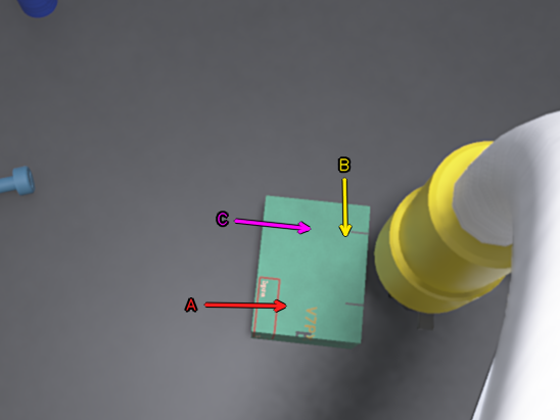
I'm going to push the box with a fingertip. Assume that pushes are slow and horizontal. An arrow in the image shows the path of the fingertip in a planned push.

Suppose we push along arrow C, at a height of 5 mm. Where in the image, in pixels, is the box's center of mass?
(309, 273)

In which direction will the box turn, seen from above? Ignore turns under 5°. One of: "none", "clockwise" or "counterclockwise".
clockwise
